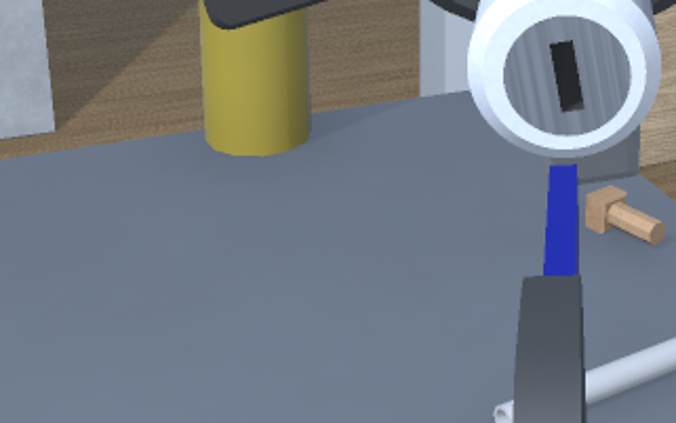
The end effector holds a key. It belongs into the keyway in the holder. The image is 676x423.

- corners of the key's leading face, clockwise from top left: (551, 181), (577, 181), (578, 205), (552, 206)
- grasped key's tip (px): (565, 193)
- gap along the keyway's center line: 29.6 mm
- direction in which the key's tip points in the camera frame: [0.00, -0.28, 0.96]
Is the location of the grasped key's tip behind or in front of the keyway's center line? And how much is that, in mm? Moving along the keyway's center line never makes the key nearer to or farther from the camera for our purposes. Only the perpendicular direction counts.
0.0 mm
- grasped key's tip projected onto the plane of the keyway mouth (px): (566, 76)
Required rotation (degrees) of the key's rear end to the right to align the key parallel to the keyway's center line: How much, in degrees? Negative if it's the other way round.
+0.3
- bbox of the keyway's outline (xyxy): [549, 40, 584, 112]
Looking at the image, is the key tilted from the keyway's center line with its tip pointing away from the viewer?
yes
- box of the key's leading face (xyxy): [551, 181, 578, 206]
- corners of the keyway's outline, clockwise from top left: (549, 43), (572, 40), (584, 109), (561, 112)
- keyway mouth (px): (567, 76)
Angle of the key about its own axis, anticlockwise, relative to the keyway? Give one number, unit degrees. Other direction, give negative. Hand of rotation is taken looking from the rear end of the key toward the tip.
-7.7
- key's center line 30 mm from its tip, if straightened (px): (562, 390)
